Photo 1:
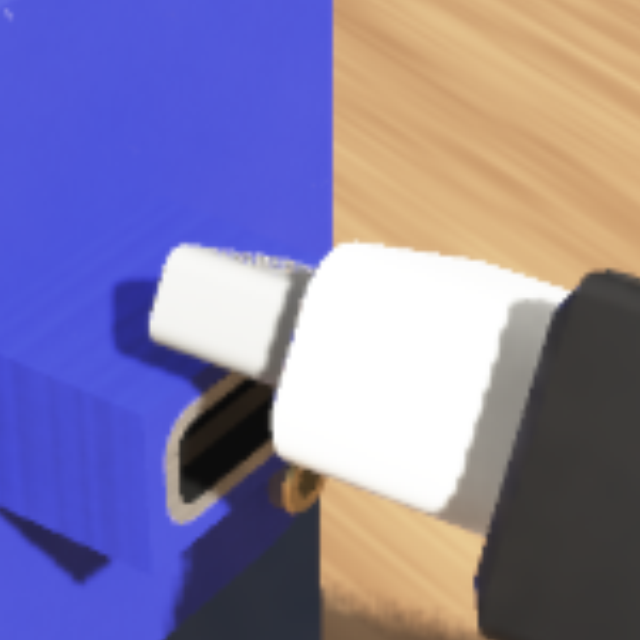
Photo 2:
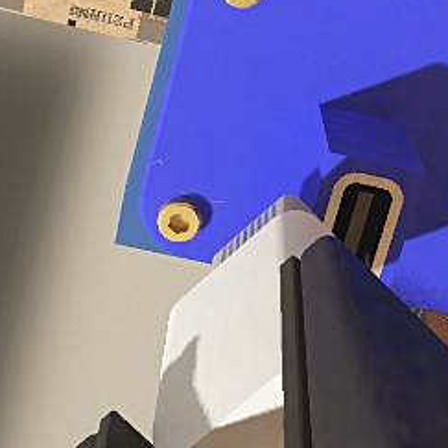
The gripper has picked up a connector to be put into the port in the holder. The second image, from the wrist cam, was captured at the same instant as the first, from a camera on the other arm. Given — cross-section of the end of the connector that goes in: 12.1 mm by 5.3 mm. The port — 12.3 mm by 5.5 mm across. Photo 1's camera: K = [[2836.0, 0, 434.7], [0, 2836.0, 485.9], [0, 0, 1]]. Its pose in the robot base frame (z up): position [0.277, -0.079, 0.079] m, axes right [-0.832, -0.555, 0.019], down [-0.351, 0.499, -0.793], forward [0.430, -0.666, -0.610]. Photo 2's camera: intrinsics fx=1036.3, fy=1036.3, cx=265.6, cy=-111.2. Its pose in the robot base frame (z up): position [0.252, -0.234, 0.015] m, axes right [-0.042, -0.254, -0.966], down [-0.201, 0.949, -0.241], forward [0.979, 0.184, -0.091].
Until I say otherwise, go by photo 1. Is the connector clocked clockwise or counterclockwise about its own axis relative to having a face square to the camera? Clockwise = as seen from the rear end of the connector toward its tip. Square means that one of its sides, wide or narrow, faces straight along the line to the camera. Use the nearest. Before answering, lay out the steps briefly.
Across its tip, its midline runs from (205, 346) to (232, 249)
Square to the camera, that would run from (202, 345) to (236, 250)
So it's rolled about 7° counterclockwise
=> counterclockwise
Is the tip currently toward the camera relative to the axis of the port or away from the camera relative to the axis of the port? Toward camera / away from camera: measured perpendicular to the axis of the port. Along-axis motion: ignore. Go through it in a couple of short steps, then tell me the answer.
Photo 1: tip at (219, 298), port at (246, 417)
Photo 2: tip at (265, 240), port at (355, 236)
Let g be the gap along the axis, d the offset away from photo 1's camera, and s the offset downward in photo 1
s ≈ -5.4 mm
In photo 1 it looks -3.8 mm out along the axis: 0.87 g + 0.49 d + 0.01 s = -3.8
In photo 2 it looks -9.6 mm across the axis (right is positive): 0.94 d + 0.35 s = -9.6
Solving: g = 0.3 mm, d = -8.2 mm
=> toward
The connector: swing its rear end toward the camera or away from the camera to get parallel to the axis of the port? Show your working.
If it were straight, the connector would be seen about 59° from end-on
It's seen about 57° from end-on
Its rear end leans 59 - 57 = 2° toward the camera, so its tip points away from the camera
=> away
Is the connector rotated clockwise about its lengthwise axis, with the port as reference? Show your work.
Across its tip, its midline runs from (205, 346) to (232, 249)
Matched to the port, that would run from (222, 340) to (216, 255)
So it's rolled about 32° clockwise
=> yes
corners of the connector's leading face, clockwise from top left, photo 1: (167, 240), (293, 258), (267, 351), (140, 341)
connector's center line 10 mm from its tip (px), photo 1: (375, 354)
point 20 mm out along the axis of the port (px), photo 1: (554, 548)
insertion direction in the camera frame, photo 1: [-0.83, -0.35, 0.43]
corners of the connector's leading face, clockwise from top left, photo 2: (208, 259), (290, 188), (323, 221), (242, 291)
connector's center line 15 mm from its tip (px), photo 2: (265, 323)
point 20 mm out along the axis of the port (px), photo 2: (383, 353)
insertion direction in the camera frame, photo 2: [-0.04, -0.20, 0.98]
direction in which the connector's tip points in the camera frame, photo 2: [0.00, -0.19, 0.98]
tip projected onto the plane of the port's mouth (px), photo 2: (265, 238)
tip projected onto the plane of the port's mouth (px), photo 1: (214, 296)
